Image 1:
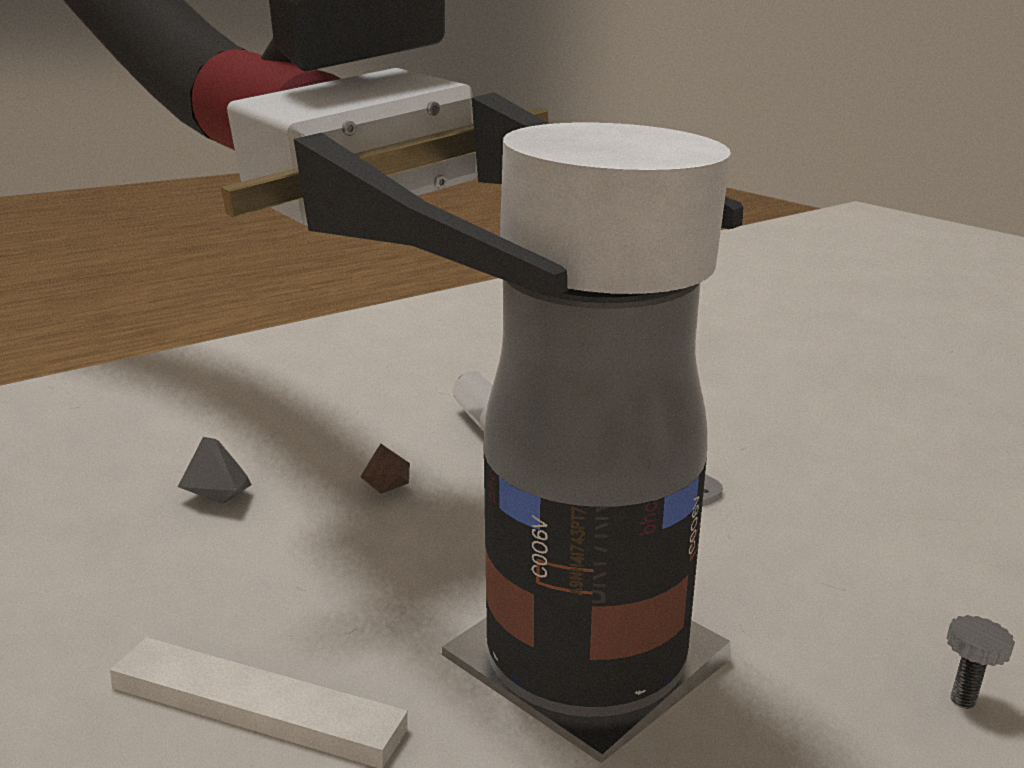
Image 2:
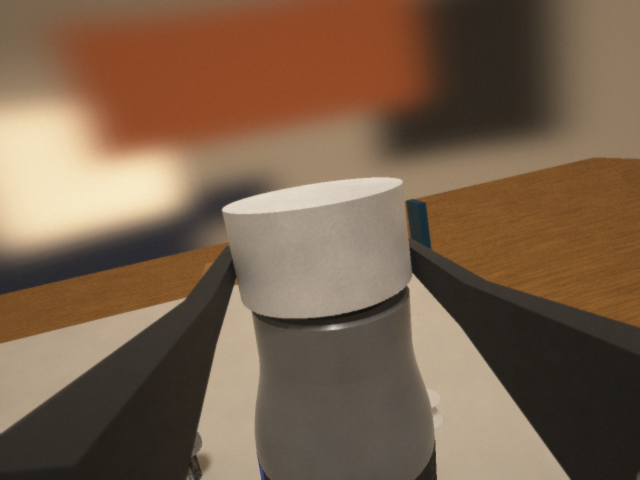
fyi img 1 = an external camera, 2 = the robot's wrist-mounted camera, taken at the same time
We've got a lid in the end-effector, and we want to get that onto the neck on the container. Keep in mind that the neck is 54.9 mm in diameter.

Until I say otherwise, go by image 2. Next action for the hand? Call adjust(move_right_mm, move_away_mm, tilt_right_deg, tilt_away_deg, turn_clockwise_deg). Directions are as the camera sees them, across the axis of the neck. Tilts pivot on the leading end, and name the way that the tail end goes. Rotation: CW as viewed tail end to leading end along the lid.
adjust(0.8, -1.3, 3, 0, 0)
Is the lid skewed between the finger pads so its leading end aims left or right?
right
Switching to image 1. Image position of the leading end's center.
(606, 257)
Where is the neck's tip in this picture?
(601, 268)
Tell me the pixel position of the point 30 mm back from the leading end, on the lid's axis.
(615, 148)
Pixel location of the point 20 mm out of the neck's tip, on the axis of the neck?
(603, 197)
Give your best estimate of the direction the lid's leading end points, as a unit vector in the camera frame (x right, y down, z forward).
[-0.04, 0.91, 0.42]
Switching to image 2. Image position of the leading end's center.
(325, 280)
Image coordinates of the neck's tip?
(329, 291)
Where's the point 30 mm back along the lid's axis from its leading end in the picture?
(312, 196)
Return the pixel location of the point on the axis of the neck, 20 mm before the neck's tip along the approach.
(323, 235)
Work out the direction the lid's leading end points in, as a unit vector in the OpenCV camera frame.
[0.15, 0.96, 0.24]
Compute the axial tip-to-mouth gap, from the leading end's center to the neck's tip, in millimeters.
3.4 mm
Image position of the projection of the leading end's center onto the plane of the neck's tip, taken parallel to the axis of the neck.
(326, 289)
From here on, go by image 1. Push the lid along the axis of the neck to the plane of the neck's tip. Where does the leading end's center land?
(606, 269)
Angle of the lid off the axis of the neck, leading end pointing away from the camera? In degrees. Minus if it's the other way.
-1
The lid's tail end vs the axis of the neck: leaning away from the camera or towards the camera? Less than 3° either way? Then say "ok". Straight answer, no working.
ok
